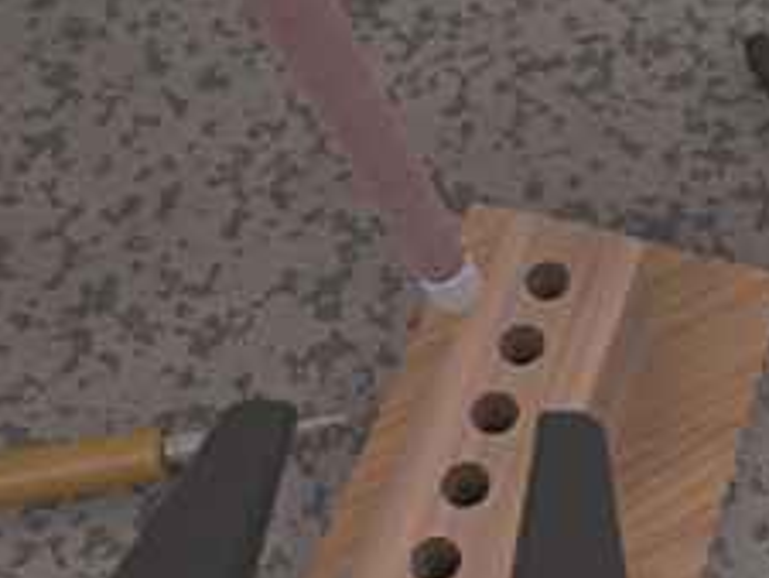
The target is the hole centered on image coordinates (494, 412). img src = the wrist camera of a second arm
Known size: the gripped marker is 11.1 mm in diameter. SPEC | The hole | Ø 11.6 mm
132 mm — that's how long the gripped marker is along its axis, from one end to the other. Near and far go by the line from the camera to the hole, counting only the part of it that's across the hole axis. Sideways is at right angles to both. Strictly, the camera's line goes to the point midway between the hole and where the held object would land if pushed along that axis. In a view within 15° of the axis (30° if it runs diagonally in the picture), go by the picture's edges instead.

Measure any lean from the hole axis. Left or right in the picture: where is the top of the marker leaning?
Left

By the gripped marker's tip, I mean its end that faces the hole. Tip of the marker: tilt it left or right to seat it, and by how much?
Left by 4.1°

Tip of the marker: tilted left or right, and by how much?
Right by 4.1°

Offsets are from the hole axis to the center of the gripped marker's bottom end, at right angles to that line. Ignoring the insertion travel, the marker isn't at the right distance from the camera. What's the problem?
It's too far from the camera.

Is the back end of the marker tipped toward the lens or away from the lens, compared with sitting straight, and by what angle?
Toward the lens, 3.4°

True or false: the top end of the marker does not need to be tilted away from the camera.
False

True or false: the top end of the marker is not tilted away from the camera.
True
